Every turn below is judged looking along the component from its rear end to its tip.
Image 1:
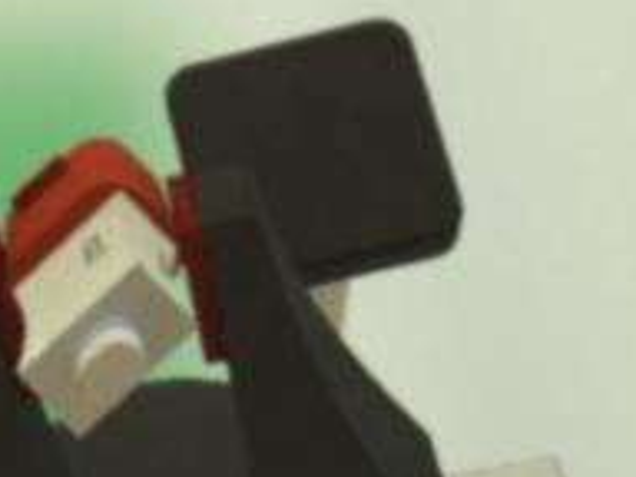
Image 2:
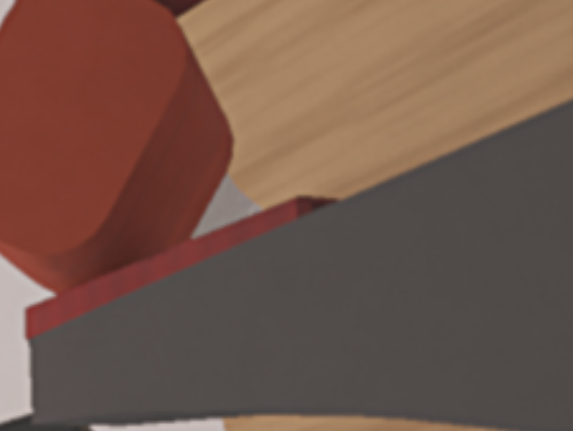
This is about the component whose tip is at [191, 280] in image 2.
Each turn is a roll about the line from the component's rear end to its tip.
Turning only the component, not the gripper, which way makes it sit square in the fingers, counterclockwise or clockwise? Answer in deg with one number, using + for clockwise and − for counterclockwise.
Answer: -32
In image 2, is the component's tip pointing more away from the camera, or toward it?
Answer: Away
